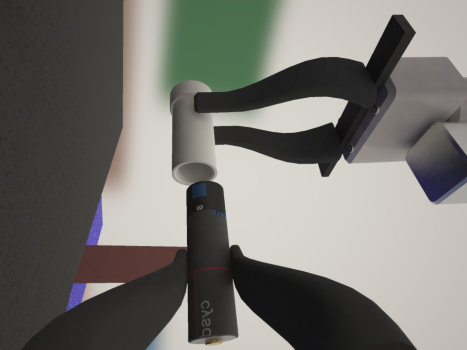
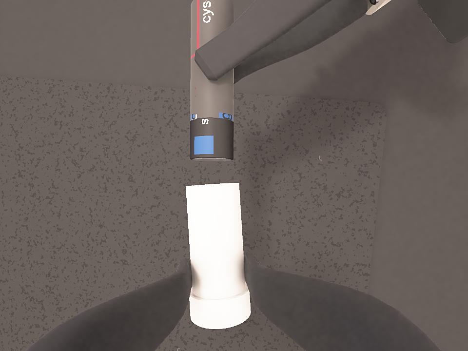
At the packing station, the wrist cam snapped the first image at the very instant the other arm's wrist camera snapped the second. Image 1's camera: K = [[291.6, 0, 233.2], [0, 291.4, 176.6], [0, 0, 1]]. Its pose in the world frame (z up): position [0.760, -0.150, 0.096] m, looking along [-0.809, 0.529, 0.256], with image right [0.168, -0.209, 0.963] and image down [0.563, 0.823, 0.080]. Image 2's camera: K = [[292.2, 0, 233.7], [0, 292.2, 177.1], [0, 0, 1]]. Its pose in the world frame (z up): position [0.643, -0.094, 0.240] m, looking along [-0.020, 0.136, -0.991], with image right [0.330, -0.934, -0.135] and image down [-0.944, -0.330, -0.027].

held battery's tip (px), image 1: (205, 191)
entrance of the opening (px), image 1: (194, 174)
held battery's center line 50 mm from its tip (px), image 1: (211, 296)
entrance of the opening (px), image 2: (212, 184)
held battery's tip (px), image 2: (211, 159)
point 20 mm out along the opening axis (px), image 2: (209, 138)
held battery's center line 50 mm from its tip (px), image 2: (212, 41)
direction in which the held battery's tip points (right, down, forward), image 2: [0.00, 1.00, -0.01]
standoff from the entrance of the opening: 10.4 mm
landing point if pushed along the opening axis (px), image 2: (213, 184)
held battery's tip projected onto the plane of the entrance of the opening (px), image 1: (203, 173)
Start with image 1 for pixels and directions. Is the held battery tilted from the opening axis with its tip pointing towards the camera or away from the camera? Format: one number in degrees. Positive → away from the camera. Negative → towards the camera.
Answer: +4
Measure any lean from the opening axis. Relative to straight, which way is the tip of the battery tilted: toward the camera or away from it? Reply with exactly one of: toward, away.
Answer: away
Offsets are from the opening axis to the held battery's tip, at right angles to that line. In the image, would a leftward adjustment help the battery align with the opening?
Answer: Yes
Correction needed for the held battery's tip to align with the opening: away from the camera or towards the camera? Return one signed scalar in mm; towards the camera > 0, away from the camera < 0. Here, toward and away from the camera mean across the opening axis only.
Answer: -0.4
